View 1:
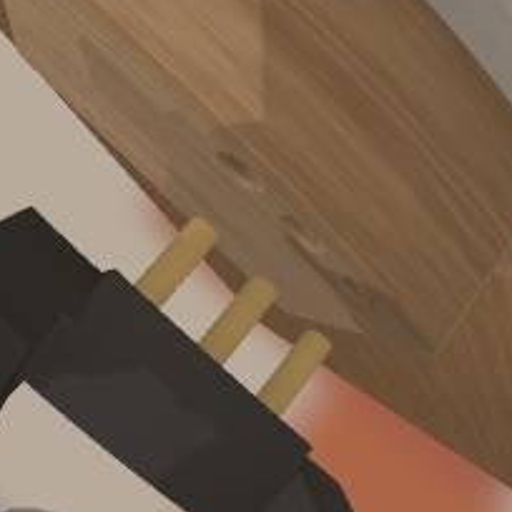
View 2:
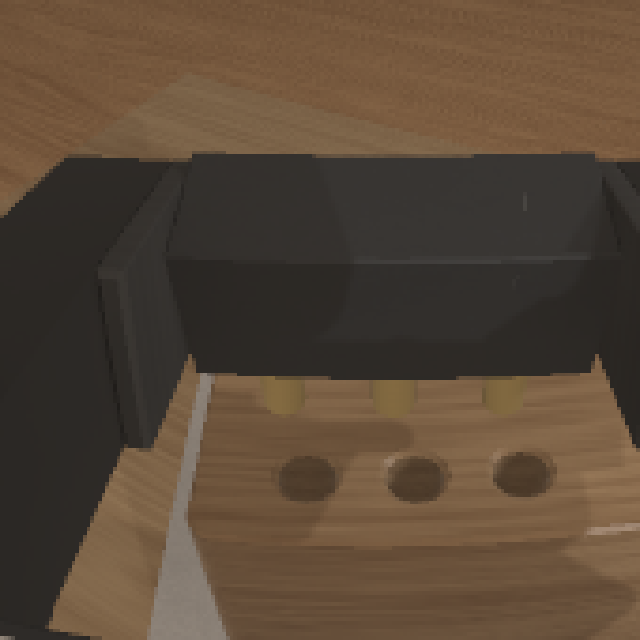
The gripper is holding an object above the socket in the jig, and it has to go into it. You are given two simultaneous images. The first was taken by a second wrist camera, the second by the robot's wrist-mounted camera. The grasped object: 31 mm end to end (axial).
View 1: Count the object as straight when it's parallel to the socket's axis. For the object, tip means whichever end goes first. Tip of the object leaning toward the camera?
No

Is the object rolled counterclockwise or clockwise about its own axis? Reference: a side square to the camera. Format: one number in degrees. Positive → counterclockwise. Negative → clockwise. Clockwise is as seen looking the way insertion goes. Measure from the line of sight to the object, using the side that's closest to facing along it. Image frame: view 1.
-19

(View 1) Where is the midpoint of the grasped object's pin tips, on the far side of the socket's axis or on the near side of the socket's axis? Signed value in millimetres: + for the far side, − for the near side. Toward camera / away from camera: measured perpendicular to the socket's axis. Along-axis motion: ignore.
5.6

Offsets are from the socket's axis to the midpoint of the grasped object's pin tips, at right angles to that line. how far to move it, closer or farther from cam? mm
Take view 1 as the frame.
closer, 5.6 mm
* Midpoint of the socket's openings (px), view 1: [301, 234]
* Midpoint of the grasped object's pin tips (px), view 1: [264, 285]
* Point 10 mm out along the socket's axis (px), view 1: [254, 289]
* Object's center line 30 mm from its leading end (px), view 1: [128, 450]
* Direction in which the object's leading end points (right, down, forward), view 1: [0.64, -0.71, 0.28]
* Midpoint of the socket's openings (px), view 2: [414, 475]
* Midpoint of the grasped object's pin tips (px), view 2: [393, 400]
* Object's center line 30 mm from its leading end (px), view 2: [393, 214]
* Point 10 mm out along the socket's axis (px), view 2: [417, 422]
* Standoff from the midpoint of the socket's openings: 7.7 mm
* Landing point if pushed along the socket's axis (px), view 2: [393, 440]
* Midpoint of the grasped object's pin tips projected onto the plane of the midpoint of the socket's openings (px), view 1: [298, 246]

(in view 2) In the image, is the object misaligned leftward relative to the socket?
Yes

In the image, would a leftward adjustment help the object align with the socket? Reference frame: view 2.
No
